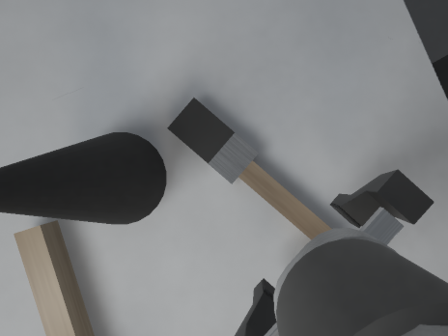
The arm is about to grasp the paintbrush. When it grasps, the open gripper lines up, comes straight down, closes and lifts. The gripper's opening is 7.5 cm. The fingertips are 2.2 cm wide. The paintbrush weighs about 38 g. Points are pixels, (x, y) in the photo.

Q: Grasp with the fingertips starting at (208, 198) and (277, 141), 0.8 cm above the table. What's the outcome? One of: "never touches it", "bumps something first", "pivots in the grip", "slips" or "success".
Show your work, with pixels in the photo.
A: Way in: clear.
The fingers overlap it by 0.5 cm from their tips.
Width at the pads: 3.5 cm
Once gripped, the pads press on it about 5° from head-on.
Weight: about 38 g
Center of mass: (256, 177), 1.4 cm horizontally from the middle of where it's gripped
The pads can hold that.
Answer: success
